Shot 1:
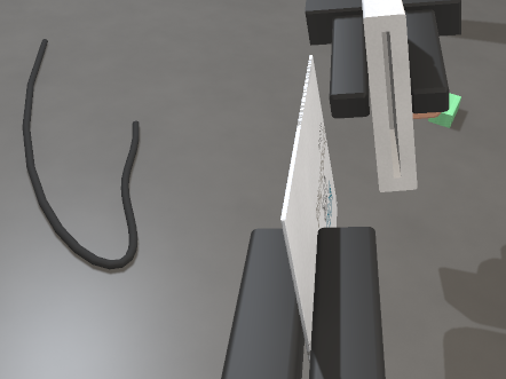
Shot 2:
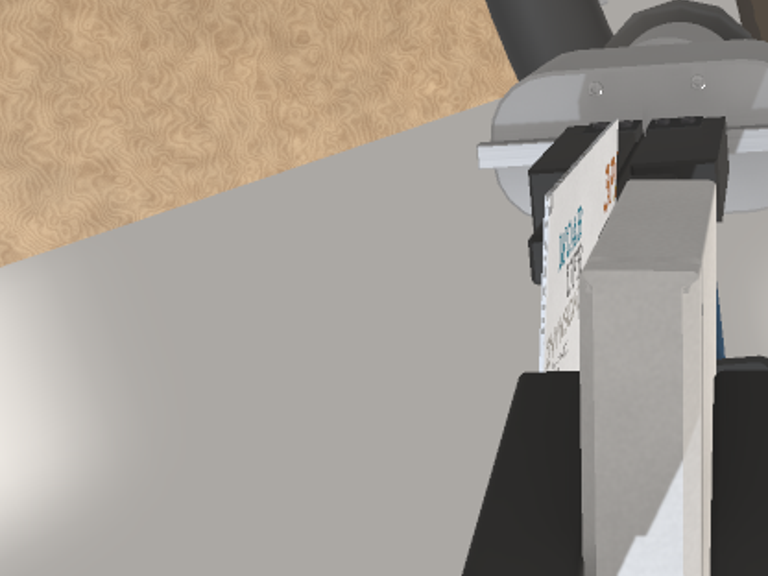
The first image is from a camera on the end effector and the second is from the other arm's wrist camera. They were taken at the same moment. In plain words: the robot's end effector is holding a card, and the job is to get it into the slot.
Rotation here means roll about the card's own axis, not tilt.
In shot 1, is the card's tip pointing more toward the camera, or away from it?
Away
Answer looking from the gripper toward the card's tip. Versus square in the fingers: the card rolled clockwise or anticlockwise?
Anticlockwise
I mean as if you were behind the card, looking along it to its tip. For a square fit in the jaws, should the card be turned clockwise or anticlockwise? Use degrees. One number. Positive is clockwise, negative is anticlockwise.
6
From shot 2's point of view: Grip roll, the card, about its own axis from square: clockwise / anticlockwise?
Clockwise
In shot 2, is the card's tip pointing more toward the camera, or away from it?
Toward
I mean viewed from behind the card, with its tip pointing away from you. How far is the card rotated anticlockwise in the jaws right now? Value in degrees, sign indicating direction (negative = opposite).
6
